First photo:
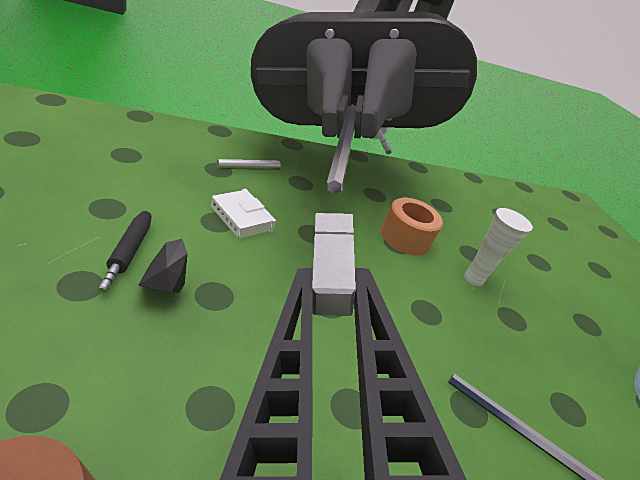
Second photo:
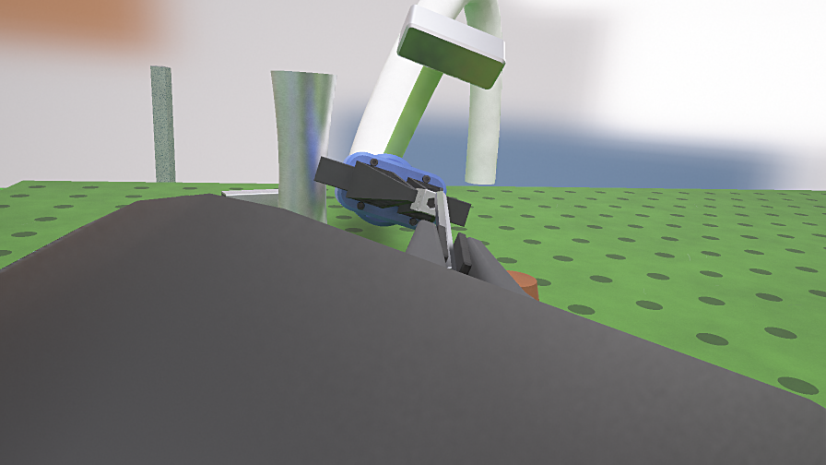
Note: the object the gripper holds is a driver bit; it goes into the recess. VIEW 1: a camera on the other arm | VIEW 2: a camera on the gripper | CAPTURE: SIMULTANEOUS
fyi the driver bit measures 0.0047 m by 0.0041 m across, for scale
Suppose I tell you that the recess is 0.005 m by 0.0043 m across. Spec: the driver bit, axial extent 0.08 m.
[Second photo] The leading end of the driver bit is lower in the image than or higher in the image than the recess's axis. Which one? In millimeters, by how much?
3.5 mm higher
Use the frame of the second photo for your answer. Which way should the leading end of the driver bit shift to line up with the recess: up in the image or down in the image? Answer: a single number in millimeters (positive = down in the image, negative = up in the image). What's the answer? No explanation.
+3.5
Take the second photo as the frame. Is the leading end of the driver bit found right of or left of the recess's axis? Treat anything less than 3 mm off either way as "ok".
ok
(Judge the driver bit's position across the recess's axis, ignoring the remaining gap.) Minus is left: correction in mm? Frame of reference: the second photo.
-1.0 mm
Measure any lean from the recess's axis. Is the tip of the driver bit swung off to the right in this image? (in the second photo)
Yes.
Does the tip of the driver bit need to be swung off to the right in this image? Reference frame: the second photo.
No.
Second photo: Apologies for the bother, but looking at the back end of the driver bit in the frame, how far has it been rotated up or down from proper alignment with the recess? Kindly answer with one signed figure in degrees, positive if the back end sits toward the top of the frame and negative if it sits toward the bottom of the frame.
-13°
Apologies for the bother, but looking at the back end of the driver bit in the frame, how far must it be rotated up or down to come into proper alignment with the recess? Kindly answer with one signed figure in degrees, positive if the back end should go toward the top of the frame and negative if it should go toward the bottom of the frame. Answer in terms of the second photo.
+13°
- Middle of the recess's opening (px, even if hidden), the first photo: x=333, y=226
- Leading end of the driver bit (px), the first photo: x=334, y=187
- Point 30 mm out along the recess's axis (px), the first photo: x=333, y=155
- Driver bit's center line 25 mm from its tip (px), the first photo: x=342, y=154
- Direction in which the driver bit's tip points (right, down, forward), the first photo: [-0.12, 0.51, -0.85]
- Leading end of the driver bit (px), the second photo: x=440, y=196
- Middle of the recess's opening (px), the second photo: x=432, y=203
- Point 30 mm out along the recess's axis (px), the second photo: x=448, y=207
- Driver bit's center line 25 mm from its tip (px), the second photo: x=442, y=214
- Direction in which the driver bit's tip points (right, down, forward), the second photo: [0.02, -0.32, 0.95]
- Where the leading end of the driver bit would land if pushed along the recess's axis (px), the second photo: x=434, y=195
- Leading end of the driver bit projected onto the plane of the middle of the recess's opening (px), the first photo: x=334, y=216
